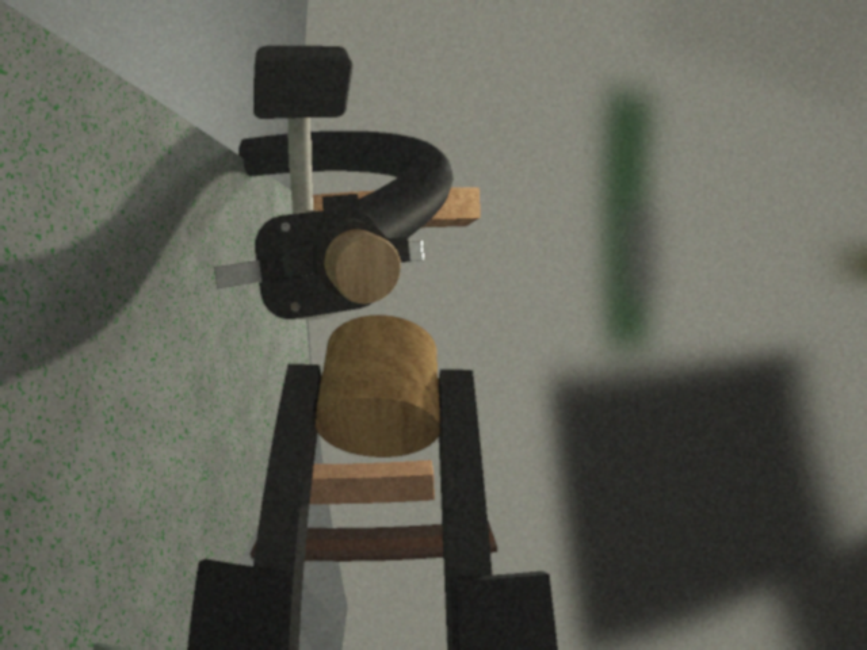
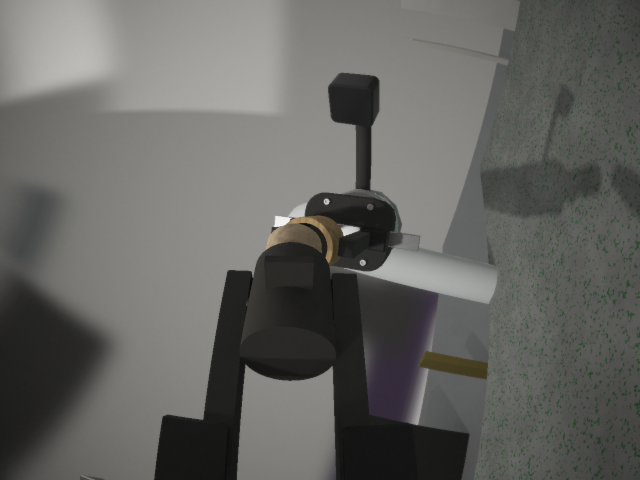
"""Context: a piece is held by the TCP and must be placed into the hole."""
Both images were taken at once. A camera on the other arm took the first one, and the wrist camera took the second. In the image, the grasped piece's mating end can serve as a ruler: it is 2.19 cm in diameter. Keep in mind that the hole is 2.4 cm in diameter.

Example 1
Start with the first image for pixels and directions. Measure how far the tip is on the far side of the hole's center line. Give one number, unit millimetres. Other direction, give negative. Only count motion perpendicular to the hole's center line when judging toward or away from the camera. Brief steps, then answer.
The first image: tip at (368,270), hole at (381,351)
The second image: tip at (294,245), hole at (304,247)
Let g be the gap along the axis, d the offset away from the first image's camera, and s the offset to the right in the first image
s ≈ -5.9 mm
In the first image it looks 24.7 mm out along the axis: 0.78 g - 0.63 d - 0.02 s = 24.7
In the second image it looks -1.9 mm across the axis (down is positive): 0.93 d - 0.37 s = -1.9
Solving: g = 28.0 mm, d = -4.4 mm
Final answer: -4.4
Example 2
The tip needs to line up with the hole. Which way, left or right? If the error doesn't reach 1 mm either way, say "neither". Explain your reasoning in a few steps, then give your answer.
Tip at (368,270), hole at (381,351)
Gap along the axis ≈ 28.0 mm
Pushed straight in, it lands at (360,339)
Its miss has a component of 21.8 px left
Scale that way ≈ 3.71 px/mm
Offset = 21.8 / 3.71 = 5.9 mm
Final answer: right
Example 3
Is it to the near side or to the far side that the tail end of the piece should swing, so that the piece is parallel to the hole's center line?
near side
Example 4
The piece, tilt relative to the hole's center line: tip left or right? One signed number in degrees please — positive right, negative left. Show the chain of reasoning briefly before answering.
Tip at (368,270)
50 mm back along its center line: (337,246)
If it were straight, that would be at (379,190)
The difference has a component of 37.0 px left
At about 2.44 px/mm, that's 37.0 / 2.44 = 15.2 mm
Its tail end leans asin(15.2 / 50) = 18° that way, so its tip points right
Final answer: 18
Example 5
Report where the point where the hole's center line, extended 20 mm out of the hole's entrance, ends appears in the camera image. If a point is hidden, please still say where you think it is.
(385,300)
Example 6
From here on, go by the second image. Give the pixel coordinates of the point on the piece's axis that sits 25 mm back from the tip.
(291,287)
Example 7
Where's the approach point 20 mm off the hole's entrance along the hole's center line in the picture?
(288,252)
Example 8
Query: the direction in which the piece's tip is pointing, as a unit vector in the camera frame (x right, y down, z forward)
[-0.02, -0.57, 0.82]
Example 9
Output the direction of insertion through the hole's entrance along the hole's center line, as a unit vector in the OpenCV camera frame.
[0.30, -0.09, 0.95]
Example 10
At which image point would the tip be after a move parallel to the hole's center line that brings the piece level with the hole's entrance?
(315,239)
